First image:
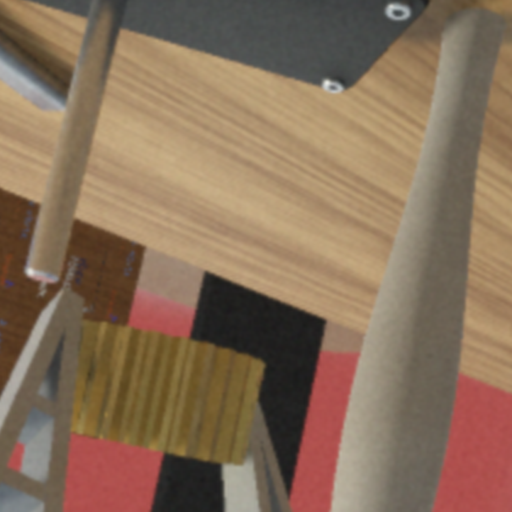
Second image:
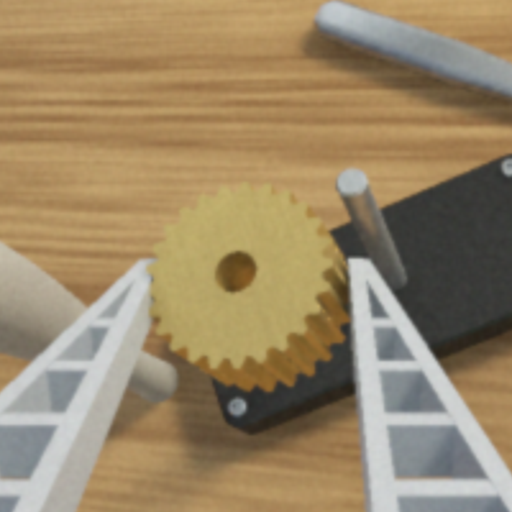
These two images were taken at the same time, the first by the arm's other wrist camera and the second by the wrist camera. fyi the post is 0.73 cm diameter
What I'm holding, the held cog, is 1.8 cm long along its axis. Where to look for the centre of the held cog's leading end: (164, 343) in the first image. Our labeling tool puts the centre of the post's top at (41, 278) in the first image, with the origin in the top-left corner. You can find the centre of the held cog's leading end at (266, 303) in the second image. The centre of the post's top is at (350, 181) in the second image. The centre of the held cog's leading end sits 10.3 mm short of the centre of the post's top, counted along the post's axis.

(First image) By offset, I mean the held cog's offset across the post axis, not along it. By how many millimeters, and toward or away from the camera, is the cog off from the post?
22.4 mm toward the camera.
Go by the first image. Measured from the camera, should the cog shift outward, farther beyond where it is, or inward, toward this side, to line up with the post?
Outward
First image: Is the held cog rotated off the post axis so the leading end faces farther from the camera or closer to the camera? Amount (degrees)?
2 degrees closer
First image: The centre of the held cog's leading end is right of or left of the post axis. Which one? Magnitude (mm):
25.9 mm right
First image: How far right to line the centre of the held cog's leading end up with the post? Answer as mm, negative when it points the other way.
-25.9
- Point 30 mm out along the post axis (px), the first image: (6, 420)
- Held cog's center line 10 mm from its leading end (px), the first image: (152, 398)
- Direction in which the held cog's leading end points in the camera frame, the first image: [0.21, -0.98, 0.07]
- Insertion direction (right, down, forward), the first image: [0.22, -0.97, 0.10]
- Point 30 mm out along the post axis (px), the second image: (319, 114)
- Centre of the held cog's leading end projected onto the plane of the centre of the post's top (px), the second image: (280, 317)
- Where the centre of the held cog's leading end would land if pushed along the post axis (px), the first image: (176, 289)
